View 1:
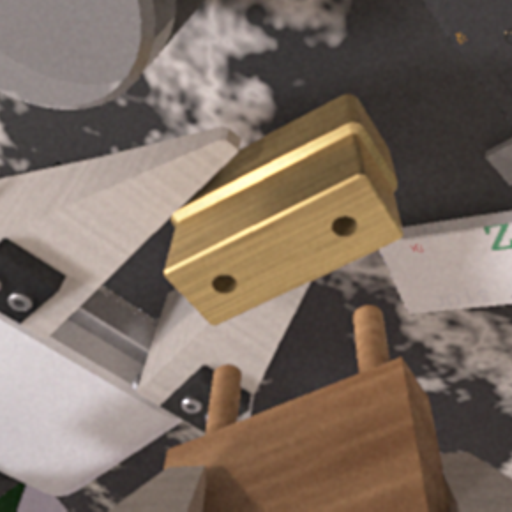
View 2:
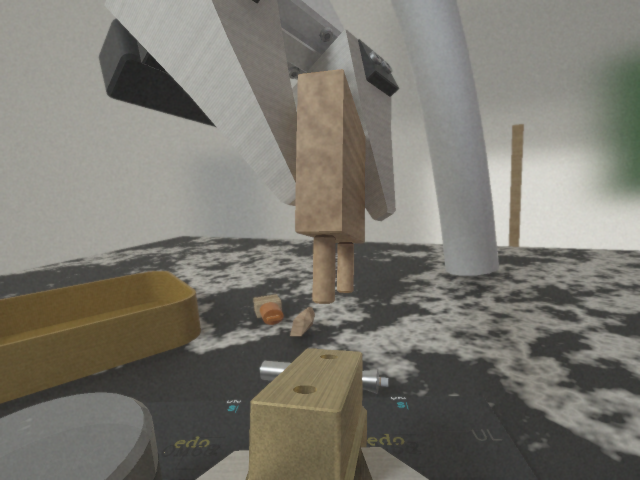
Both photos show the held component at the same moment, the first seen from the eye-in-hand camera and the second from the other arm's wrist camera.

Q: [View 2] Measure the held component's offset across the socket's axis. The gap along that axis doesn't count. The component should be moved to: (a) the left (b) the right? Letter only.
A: a
